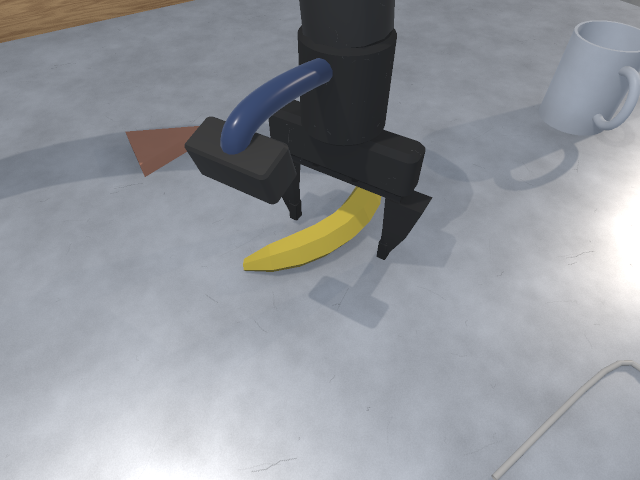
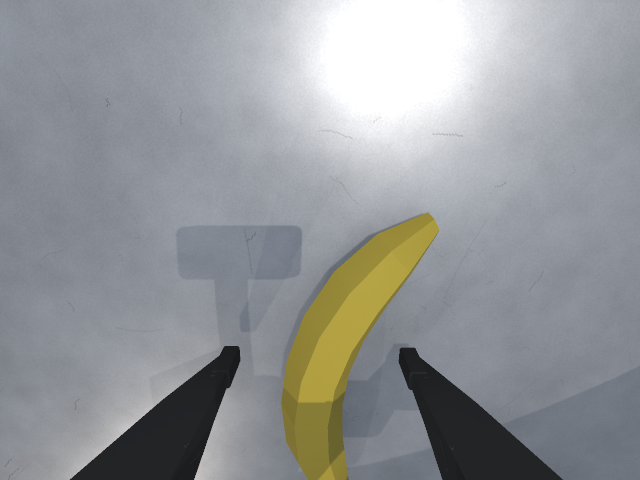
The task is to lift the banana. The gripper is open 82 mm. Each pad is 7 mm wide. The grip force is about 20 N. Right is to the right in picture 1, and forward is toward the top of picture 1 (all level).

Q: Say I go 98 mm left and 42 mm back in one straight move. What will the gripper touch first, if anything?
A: Nothing
